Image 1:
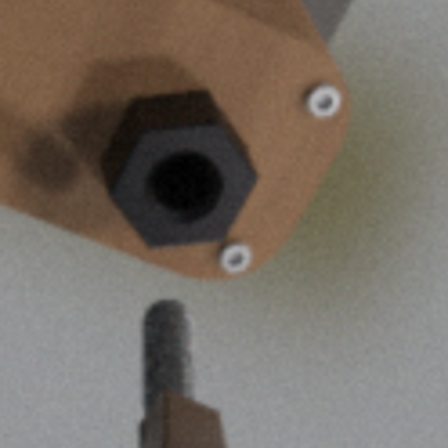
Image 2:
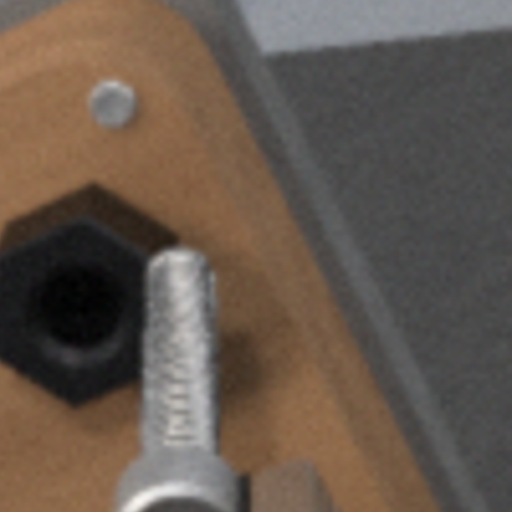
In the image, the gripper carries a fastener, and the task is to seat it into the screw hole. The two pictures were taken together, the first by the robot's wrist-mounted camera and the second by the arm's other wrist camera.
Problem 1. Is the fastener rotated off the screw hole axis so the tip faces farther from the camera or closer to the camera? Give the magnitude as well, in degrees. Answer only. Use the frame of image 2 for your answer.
5° closer

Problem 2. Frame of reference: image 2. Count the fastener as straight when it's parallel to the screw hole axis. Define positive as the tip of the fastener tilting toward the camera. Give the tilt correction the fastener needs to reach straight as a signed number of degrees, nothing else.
-5

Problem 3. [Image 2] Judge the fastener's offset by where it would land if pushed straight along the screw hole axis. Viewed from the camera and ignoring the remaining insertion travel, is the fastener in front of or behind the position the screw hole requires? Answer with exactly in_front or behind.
in_front

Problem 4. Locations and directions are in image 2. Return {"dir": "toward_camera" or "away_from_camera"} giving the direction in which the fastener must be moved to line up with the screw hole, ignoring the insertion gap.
{"dir": "away_from_camera"}
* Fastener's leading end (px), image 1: (167, 319)
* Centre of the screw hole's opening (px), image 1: (183, 187)
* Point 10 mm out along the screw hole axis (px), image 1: (194, 223)
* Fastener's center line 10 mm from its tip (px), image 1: (168, 358)
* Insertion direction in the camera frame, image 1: [-0.08, -0.53, 0.84]
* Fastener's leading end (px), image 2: (181, 279)
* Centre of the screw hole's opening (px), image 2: (79, 315)
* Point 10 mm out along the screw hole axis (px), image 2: (68, 354)
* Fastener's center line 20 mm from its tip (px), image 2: (180, 389)
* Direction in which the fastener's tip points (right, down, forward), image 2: [0.03, -0.49, 0.87]
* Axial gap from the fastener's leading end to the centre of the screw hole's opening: 11.5 mm
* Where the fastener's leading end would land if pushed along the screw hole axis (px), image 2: (188, 236)
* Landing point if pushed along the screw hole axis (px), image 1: (156, 275)
